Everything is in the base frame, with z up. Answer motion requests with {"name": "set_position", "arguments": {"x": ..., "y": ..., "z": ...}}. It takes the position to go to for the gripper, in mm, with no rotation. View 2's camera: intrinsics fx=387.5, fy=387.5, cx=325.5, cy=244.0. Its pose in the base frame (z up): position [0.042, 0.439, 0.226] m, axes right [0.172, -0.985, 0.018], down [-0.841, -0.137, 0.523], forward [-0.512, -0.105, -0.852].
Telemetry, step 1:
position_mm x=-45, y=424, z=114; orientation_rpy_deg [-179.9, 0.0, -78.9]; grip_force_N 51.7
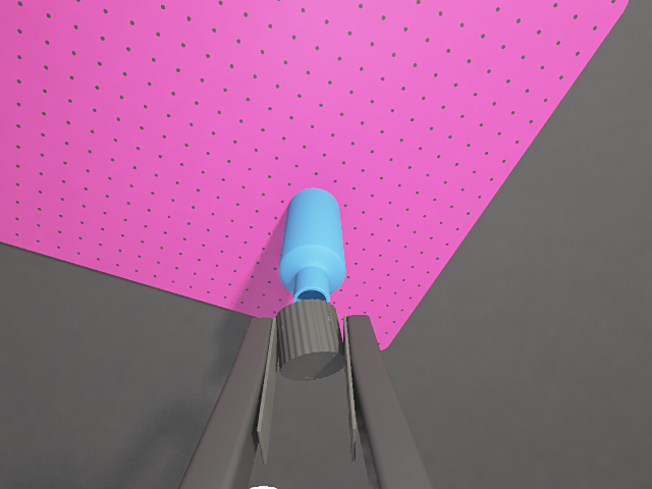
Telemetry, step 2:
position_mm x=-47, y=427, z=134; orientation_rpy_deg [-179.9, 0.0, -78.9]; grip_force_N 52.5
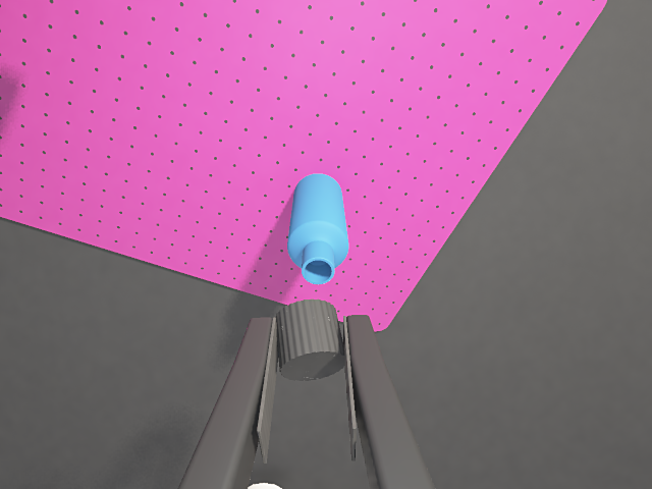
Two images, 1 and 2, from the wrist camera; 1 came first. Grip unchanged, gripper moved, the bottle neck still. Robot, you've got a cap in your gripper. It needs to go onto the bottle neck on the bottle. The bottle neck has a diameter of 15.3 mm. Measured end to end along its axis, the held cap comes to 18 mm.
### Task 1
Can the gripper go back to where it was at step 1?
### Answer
{"name": "set_position", "arguments": {"x": -45, "y": 424, "z": 114}}
